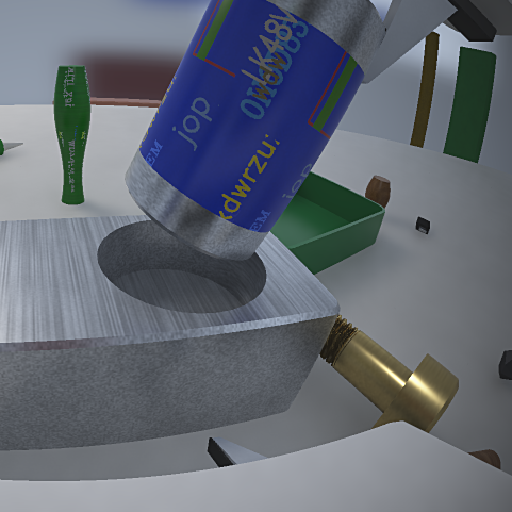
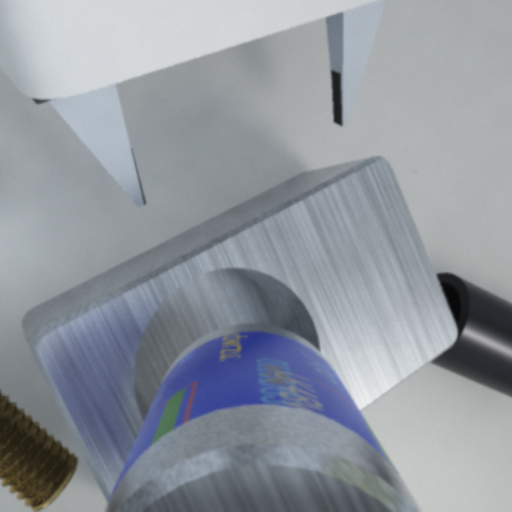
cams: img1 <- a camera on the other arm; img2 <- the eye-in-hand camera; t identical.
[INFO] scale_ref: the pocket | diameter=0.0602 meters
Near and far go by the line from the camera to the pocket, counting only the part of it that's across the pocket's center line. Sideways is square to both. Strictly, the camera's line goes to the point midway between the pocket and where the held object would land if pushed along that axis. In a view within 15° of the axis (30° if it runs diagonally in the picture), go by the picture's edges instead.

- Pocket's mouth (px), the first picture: (183, 257)
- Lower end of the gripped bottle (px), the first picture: (189, 213)
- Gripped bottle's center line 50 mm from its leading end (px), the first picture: (260, 90)
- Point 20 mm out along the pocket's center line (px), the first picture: (191, 204)
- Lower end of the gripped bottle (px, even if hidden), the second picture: (251, 418)
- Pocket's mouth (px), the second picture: (233, 368)
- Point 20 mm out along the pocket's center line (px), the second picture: (261, 383)
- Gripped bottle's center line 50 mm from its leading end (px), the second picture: (257, 505)
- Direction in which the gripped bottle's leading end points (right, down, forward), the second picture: [0.00, 0.00, 1.00]
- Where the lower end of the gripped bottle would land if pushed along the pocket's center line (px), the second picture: (235, 407)
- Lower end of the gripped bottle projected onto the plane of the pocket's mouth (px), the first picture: (185, 242)

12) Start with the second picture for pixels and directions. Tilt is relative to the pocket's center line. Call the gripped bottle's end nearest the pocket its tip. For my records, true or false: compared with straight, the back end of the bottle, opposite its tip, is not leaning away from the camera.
True

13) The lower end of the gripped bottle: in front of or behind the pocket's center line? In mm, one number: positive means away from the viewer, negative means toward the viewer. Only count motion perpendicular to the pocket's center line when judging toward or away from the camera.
7

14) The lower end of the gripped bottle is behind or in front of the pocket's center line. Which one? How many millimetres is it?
Behind, 7 mm

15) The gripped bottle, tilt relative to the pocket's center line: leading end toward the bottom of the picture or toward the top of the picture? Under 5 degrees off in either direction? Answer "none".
Up
